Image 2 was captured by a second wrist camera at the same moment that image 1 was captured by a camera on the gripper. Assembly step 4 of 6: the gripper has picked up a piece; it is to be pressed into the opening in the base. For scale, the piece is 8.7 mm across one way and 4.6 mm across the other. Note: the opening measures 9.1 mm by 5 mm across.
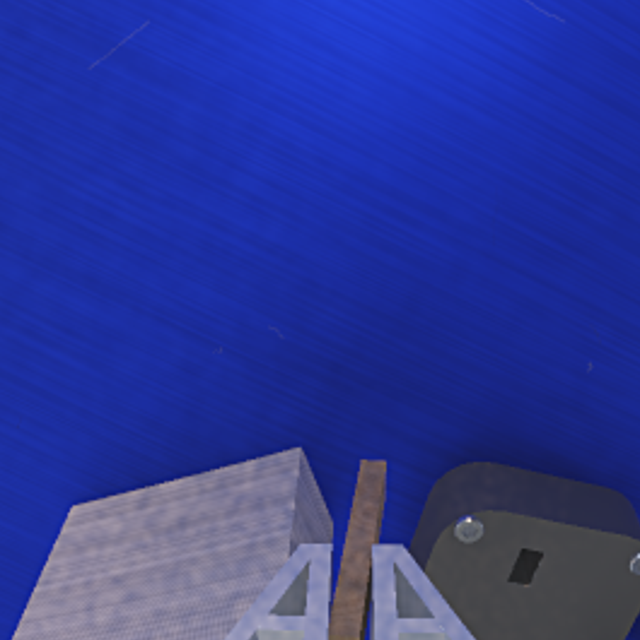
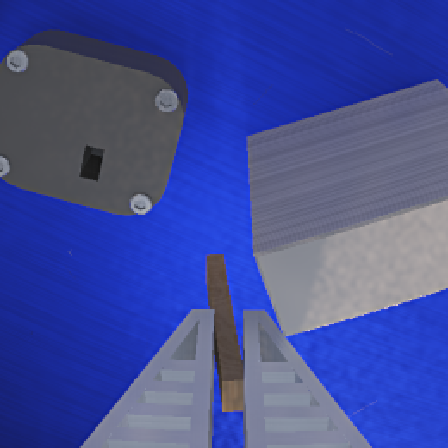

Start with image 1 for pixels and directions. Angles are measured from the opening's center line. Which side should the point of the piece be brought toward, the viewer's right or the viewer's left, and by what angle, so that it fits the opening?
The viewer's left, 5°

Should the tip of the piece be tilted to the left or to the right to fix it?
The tip should be tilted to the left.

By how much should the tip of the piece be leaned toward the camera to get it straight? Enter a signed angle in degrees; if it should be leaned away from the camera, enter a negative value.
2°

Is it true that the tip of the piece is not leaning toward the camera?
Yes

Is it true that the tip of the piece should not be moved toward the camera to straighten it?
No

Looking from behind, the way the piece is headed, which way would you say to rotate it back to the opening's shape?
Clockwise.

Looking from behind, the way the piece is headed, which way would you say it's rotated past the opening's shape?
Counterclockwise.

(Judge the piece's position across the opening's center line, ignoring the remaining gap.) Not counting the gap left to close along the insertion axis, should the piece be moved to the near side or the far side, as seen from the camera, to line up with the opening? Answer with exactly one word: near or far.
far

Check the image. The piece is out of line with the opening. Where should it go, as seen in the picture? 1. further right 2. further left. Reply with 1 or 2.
1

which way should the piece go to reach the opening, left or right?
right
